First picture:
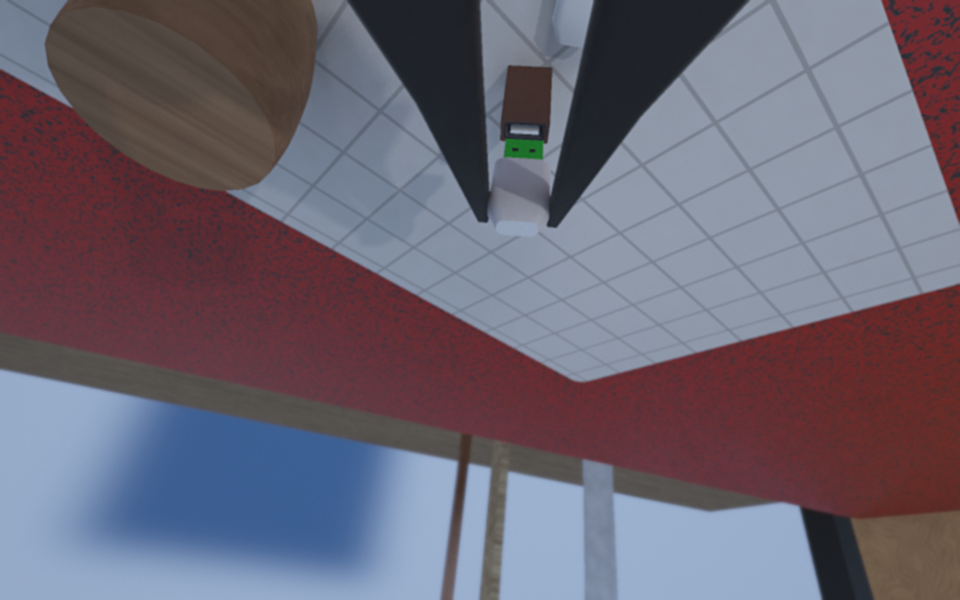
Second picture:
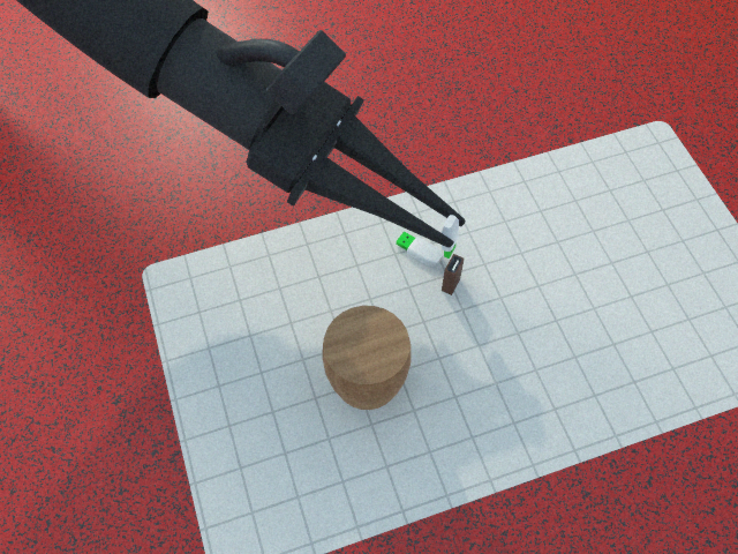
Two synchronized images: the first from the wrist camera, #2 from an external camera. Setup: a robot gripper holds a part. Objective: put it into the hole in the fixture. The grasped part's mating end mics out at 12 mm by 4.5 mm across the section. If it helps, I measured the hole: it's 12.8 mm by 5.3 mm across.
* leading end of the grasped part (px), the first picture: (524, 145)
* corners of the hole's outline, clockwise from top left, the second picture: (454, 256), (461, 259), (454, 272), (447, 269)
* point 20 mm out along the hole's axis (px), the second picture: (457, 250)
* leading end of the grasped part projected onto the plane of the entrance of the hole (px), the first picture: (526, 118)
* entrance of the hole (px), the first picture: (524, 131)
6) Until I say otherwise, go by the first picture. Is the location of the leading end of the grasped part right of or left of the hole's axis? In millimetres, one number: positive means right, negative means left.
+0.3
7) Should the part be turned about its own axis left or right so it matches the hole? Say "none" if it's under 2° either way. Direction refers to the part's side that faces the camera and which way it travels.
none
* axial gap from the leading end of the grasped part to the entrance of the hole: 13.6 mm
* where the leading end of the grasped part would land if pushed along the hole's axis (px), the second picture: (448, 261)
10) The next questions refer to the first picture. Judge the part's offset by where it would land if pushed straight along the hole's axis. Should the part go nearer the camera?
No
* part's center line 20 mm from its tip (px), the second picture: (450, 236)
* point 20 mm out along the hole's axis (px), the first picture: (521, 171)
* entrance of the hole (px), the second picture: (454, 264)
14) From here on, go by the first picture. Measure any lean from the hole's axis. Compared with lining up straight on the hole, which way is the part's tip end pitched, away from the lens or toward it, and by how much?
Away from the lens, 5°
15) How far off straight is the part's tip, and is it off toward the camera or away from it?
5°, away from the camera
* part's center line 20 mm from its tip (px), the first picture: (520, 185)
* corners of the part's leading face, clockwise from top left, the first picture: (505, 138), (543, 140), (542, 152), (505, 150)
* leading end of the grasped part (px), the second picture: (449, 251)
